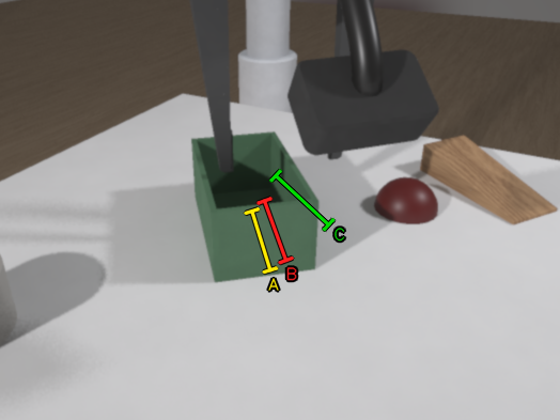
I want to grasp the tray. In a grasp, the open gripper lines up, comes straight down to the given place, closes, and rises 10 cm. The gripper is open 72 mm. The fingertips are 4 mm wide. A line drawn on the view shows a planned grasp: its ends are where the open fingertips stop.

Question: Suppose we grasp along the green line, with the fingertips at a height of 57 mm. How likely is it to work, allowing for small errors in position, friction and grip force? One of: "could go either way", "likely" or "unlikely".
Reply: unlikely
